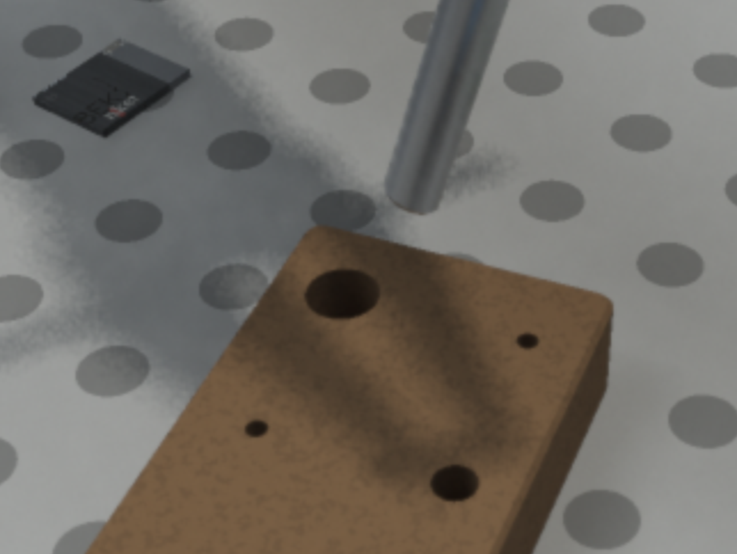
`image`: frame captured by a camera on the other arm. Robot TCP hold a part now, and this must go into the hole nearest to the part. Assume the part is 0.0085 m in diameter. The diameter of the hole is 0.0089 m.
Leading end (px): (409, 200)
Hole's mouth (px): (454, 483)
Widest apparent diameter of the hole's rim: 49 px
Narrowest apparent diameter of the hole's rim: 37 px
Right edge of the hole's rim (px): (479, 481)
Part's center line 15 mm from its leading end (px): (441, 100)
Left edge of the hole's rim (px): (430, 484)
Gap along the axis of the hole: 50.9 mm
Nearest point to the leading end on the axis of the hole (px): (436, 235)
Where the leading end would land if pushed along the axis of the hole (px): (432, 450)
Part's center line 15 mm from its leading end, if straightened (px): (400, 101)

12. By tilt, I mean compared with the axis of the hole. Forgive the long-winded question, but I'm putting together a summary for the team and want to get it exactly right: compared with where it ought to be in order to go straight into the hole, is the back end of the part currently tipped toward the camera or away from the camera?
Away

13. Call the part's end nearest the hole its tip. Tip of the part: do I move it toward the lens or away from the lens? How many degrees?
Away from the lens, 6.6°

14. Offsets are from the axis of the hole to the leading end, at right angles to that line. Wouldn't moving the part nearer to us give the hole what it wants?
Yes

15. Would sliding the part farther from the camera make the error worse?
Yes
